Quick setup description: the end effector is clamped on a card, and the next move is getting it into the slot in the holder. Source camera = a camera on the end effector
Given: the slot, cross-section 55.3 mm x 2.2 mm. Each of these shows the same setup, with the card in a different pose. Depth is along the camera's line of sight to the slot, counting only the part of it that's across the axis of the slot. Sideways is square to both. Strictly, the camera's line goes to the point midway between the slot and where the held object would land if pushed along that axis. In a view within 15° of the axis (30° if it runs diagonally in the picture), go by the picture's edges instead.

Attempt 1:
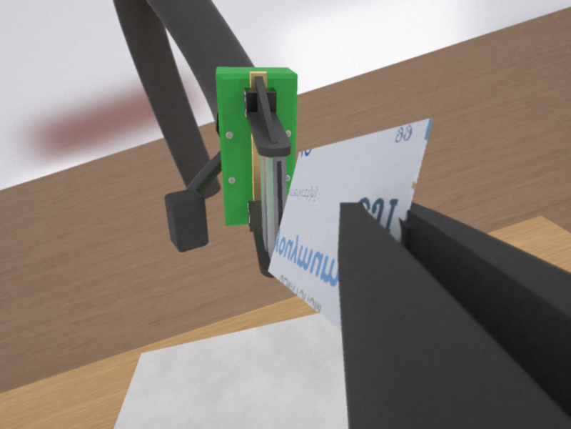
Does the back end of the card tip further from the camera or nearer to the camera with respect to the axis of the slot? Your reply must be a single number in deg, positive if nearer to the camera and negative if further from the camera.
3
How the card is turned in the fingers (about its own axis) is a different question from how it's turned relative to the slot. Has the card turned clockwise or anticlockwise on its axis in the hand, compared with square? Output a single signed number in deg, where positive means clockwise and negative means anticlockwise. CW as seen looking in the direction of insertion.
16
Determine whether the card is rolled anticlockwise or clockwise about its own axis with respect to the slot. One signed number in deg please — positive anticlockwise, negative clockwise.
-19
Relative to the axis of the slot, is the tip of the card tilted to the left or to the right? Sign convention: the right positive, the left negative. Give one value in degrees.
-12
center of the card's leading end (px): [284, 211]
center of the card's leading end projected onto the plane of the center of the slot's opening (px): [279, 204]

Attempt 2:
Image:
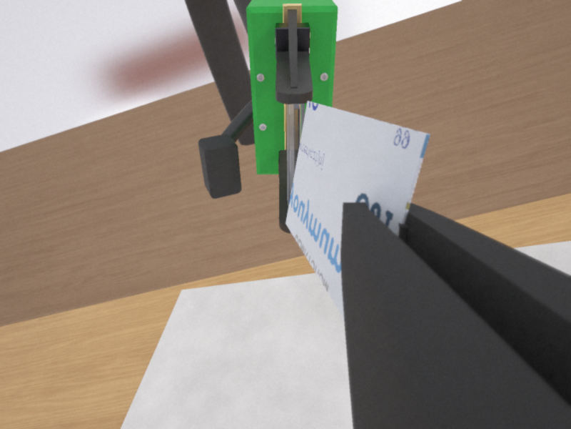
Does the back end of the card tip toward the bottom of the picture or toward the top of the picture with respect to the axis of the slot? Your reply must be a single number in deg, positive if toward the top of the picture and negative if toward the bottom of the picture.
0
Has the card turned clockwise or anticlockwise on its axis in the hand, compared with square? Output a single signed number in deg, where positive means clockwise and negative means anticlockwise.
10
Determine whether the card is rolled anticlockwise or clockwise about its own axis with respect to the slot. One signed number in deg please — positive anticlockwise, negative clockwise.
-10
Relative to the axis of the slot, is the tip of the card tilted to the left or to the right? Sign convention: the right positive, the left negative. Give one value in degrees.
-14
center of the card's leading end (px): [296, 165]
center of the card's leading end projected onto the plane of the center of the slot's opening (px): [296, 163]

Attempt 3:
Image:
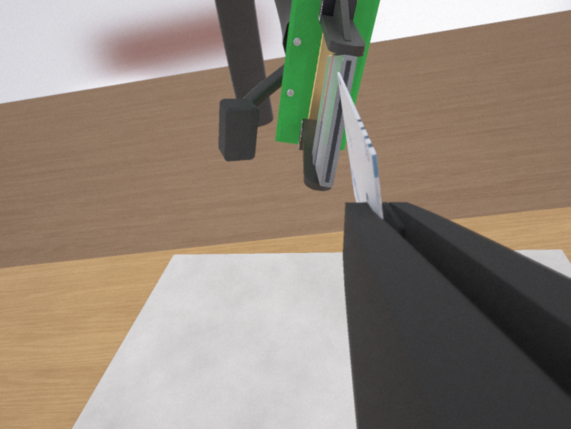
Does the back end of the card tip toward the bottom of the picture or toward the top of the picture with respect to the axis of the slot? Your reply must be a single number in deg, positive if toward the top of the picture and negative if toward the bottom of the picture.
-9
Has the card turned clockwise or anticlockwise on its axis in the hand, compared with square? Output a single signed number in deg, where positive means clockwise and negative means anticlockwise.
-12
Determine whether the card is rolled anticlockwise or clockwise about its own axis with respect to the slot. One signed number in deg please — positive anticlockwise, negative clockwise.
20
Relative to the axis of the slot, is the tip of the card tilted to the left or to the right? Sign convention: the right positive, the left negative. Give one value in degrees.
2
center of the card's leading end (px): [347, 137]
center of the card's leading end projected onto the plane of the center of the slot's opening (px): [342, 132]
